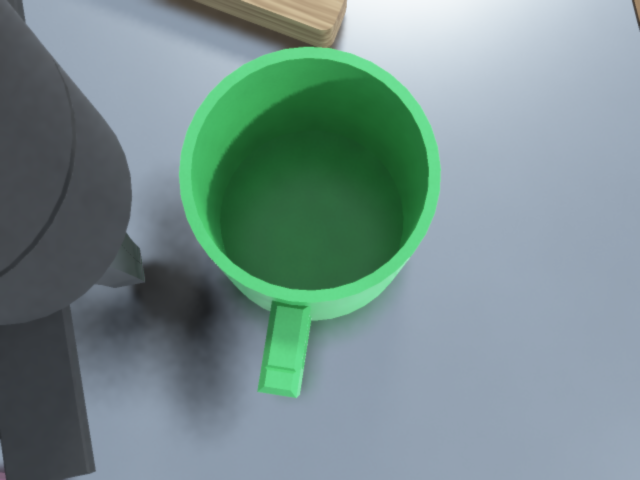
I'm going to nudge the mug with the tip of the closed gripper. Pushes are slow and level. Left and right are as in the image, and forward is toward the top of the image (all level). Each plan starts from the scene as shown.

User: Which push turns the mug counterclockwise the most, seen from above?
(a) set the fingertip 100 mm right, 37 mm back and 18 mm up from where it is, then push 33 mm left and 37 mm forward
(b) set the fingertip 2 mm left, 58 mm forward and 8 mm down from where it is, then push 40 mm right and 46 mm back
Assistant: (b)

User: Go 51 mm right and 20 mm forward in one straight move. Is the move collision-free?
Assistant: No.

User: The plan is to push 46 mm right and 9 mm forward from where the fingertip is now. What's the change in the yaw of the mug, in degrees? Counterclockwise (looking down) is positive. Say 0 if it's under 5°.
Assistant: 0

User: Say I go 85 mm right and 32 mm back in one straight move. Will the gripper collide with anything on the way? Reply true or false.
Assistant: true

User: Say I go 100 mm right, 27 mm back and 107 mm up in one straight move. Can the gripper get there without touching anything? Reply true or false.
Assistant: false

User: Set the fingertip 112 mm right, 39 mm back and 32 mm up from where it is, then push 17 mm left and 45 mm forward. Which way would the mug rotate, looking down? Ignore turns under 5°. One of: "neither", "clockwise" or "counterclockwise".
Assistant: counterclockwise
